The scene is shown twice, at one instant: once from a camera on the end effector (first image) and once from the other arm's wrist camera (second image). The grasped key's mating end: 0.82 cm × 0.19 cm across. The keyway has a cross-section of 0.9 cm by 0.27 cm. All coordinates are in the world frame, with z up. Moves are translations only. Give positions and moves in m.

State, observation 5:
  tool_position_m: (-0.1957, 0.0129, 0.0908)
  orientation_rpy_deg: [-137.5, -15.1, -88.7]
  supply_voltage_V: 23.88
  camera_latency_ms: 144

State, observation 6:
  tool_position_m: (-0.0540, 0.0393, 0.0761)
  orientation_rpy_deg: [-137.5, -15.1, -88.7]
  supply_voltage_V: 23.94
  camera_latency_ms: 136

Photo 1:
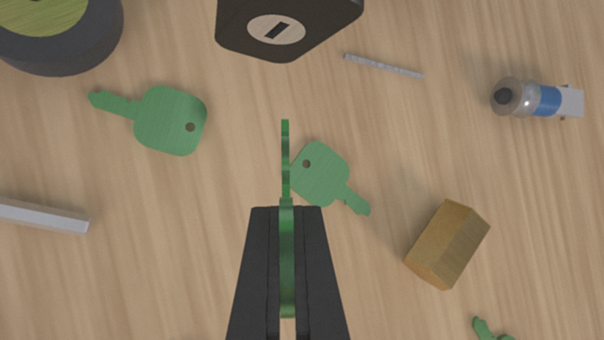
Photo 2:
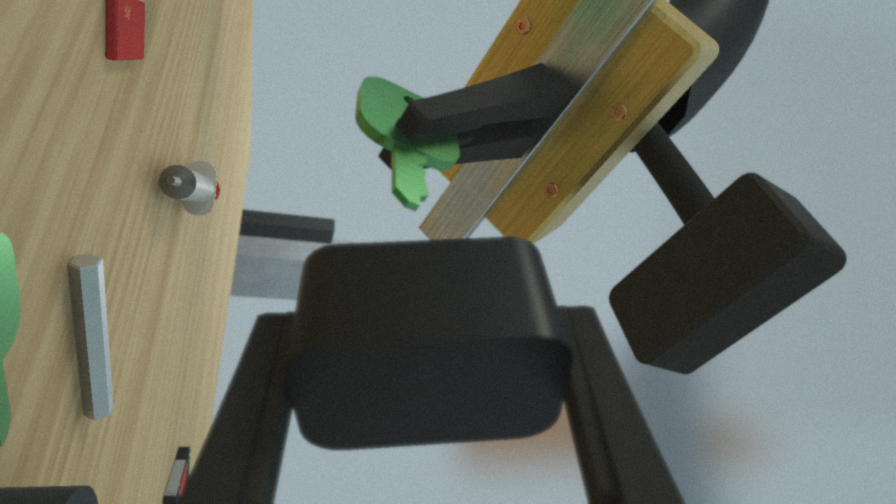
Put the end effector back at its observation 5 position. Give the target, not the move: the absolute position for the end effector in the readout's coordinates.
(-0.1957, 0.0129, 0.0908)
